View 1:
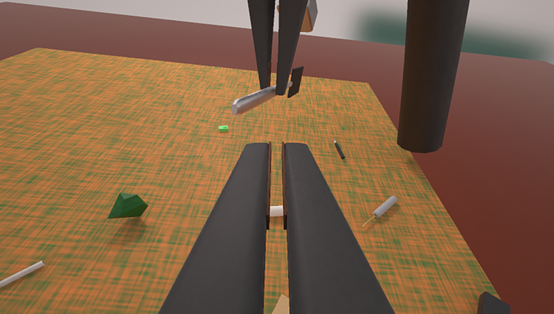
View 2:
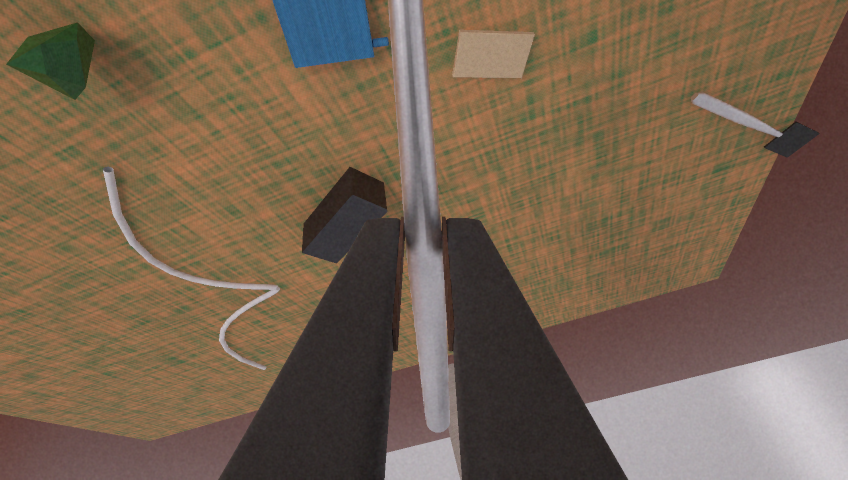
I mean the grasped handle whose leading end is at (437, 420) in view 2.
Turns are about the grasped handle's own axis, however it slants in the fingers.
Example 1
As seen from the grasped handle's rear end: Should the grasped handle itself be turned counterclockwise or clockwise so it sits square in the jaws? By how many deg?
Clockwise, 8 deg

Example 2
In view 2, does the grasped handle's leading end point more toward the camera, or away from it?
Away

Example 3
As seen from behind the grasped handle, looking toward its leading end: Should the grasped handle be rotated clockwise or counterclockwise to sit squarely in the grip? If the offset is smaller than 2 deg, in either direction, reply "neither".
Clockwise

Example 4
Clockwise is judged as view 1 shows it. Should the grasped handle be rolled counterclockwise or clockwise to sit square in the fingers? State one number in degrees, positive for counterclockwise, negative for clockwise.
8
